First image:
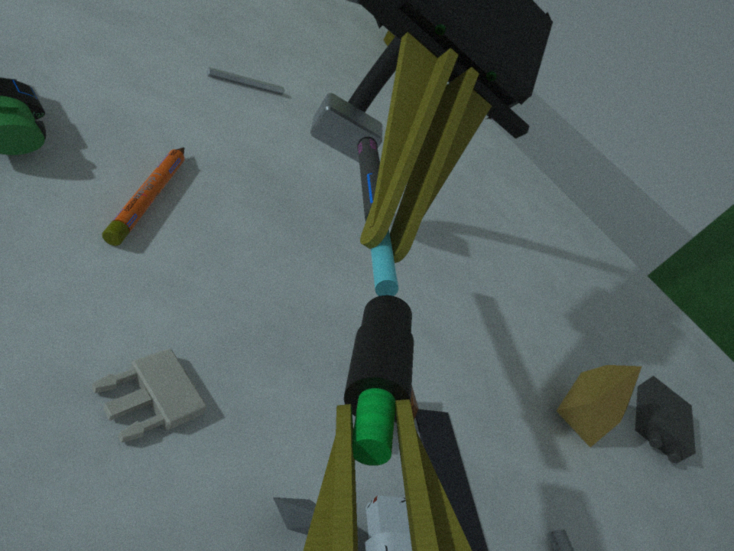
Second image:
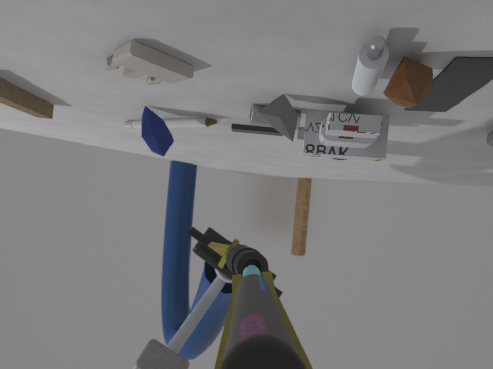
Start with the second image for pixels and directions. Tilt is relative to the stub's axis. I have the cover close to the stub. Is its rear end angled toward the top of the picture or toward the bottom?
Top
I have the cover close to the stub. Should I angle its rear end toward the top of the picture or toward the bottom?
Bottom
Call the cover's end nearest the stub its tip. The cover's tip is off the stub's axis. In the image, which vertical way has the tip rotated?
Down
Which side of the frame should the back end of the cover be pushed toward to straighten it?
Right
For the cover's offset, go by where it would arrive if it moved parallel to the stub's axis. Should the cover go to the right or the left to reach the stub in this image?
The left
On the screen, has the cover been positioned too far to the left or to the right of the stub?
It has been positioned too far to the right.
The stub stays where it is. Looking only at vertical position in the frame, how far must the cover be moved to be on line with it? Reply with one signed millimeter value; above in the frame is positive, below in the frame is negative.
-2.1 mm
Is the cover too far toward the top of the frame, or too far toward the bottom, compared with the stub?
Too far toward the top
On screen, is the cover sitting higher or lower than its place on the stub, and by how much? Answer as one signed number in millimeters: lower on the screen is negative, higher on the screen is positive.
+2.1 mm
